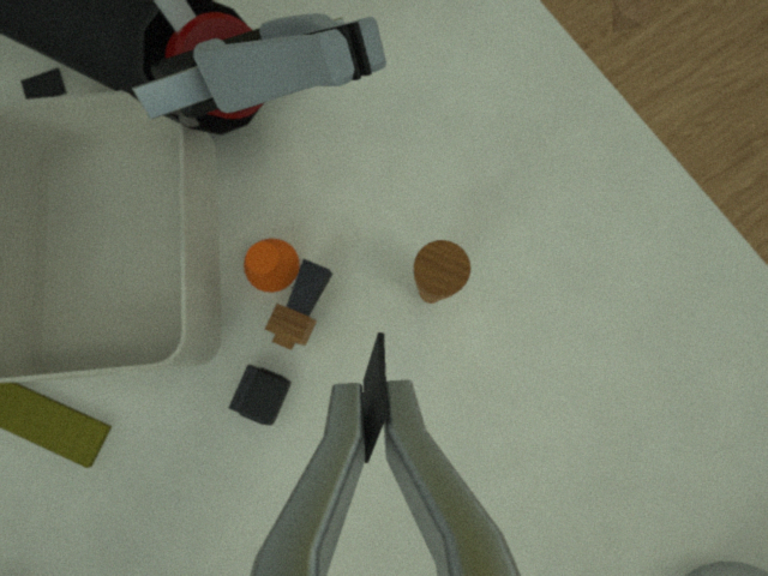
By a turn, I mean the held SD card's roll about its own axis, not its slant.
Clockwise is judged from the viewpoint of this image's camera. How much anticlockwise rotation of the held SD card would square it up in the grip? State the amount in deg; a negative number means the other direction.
+13
